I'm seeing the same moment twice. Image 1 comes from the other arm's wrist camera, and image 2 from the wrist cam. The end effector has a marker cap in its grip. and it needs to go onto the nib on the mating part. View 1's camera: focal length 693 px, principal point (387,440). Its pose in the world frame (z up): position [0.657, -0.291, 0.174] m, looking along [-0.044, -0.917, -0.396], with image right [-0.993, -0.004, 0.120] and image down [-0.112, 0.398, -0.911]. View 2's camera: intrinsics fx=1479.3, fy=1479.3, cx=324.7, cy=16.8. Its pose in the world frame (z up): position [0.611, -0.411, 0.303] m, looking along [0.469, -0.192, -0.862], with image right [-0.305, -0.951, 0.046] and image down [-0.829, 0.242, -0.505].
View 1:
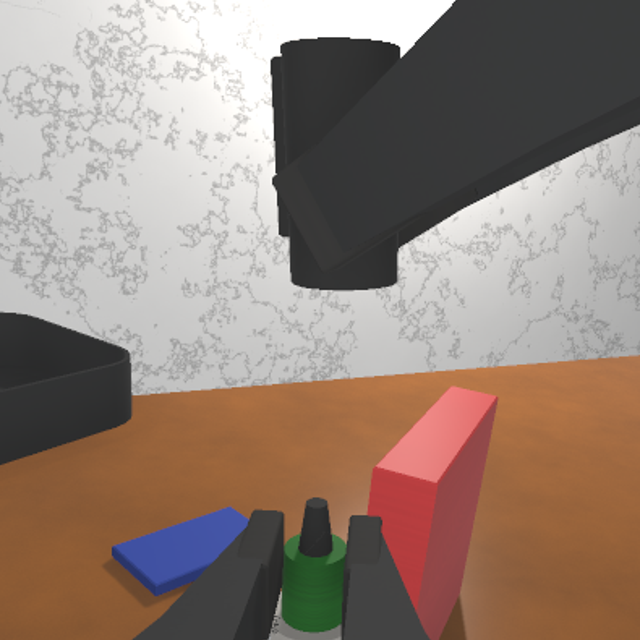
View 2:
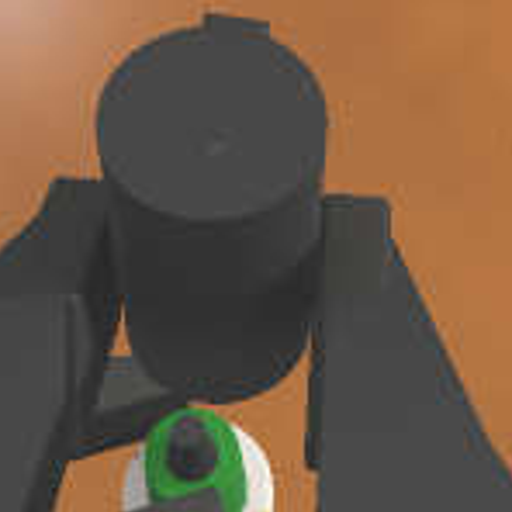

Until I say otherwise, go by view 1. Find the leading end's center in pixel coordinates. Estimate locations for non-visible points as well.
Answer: (344,281)
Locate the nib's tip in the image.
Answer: (316,502)
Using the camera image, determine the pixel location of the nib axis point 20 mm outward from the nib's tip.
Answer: (318,413)
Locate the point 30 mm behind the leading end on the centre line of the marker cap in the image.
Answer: (341,105)
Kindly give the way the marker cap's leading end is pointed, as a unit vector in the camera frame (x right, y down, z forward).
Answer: [-0.01, 0.93, 0.37]
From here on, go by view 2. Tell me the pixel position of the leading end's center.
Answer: (219,316)
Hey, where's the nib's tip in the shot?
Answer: (187,430)
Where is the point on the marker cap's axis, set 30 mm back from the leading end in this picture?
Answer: (214,171)
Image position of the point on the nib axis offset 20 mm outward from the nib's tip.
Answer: (178,377)
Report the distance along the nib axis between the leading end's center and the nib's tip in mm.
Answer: 44.9 mm
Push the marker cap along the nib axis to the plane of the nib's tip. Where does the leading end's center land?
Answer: (231,447)
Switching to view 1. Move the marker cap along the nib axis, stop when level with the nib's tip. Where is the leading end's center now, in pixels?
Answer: (337,492)
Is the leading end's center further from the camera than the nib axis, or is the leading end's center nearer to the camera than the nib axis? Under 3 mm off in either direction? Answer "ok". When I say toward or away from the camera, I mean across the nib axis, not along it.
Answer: Further
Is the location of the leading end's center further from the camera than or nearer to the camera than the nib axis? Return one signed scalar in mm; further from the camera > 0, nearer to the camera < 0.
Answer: 4.7
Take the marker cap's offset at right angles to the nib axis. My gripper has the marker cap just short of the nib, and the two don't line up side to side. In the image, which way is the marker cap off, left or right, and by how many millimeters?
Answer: Right, 4.3 mm
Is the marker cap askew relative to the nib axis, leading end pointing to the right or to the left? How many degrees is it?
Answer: Right, 3°
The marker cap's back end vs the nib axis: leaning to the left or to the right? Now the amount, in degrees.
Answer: Left, 3°
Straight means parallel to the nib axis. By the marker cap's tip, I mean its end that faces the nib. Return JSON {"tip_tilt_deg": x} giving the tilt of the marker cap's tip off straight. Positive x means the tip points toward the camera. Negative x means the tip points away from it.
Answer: {"tip_tilt_deg": 2}
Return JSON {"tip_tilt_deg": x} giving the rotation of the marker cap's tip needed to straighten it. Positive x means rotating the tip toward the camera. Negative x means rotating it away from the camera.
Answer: {"tip_tilt_deg": -2}
